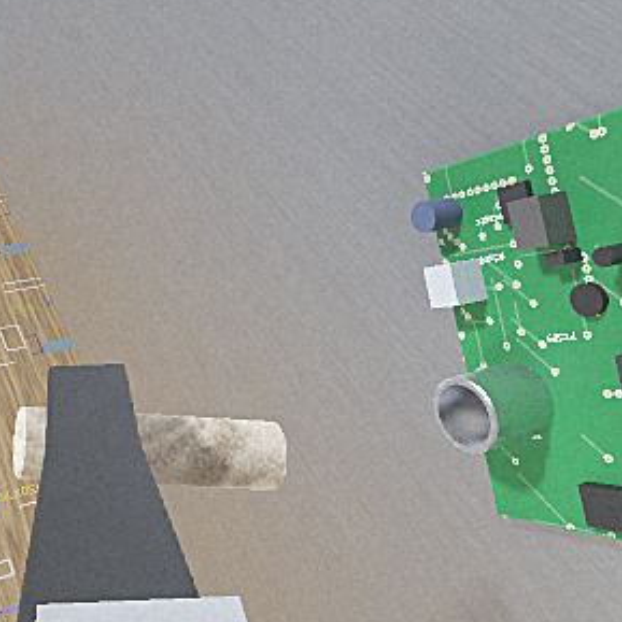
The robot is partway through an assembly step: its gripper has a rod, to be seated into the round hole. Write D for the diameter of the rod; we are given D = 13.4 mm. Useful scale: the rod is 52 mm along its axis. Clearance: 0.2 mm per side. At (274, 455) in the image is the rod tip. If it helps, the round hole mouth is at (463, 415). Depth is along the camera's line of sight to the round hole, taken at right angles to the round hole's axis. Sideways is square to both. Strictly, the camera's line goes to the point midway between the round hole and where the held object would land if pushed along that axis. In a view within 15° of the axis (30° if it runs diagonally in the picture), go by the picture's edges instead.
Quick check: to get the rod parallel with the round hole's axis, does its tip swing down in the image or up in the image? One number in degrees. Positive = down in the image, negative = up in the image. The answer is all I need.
-17.0

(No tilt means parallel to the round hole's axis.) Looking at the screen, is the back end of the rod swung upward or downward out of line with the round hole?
upward

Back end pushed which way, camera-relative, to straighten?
Toward the camera.

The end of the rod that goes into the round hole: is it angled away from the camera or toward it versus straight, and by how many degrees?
Toward the camera, 4.1°

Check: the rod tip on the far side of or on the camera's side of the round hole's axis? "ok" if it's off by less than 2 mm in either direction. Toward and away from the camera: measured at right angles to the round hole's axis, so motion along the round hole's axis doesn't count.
ok

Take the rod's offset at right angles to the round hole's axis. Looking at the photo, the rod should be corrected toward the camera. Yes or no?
Yes
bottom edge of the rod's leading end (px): (276, 486)
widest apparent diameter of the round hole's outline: 67 px
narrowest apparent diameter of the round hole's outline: 46 px
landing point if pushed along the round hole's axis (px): (453, 405)
